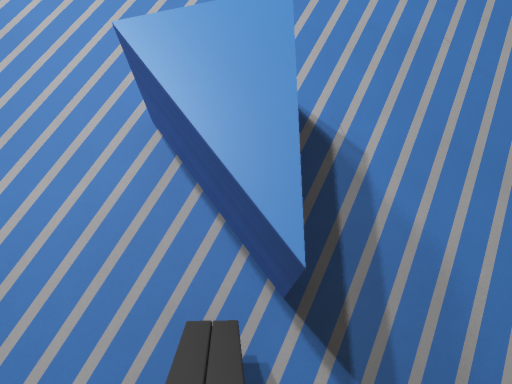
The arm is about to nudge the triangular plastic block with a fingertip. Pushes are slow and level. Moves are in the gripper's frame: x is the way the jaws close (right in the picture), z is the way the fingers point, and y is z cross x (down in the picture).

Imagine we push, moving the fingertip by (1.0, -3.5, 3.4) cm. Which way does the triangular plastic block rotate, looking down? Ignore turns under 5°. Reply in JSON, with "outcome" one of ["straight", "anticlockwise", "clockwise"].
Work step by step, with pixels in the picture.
The push goes from (213, 342) to (250, 174).
In the picture, it goes mostly up.
The center of mass is at (234, 124). Projected to the push's height, it's at (235, 148).
The push's line passes right of the center of mass.
Pushing up, right of the center of mass, turns it counterclockwise.
Answer: {"outcome": "anticlockwise"}

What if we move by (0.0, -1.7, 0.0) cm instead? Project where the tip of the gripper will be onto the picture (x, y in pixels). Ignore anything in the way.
(210, 288)

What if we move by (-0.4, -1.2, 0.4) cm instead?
(196, 294)
